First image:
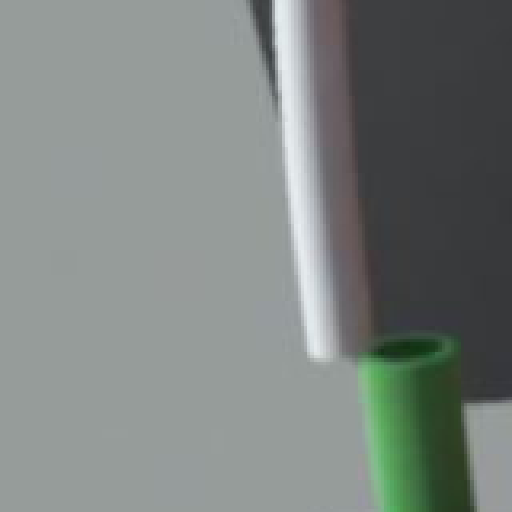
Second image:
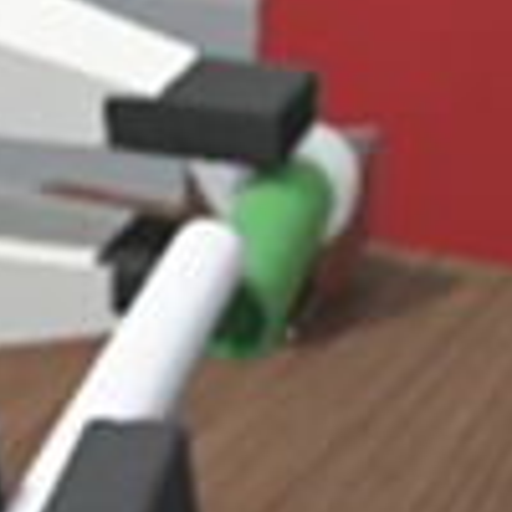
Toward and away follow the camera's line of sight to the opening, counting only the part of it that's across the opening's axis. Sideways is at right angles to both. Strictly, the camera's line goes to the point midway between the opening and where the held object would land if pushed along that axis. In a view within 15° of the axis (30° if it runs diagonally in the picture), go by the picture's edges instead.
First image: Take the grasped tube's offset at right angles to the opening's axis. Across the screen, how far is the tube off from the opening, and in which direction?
6 mm to the left
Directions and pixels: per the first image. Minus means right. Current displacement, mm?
6 mm
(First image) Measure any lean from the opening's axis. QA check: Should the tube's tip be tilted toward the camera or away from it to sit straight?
The tip should be tilted 2° away from the camera.
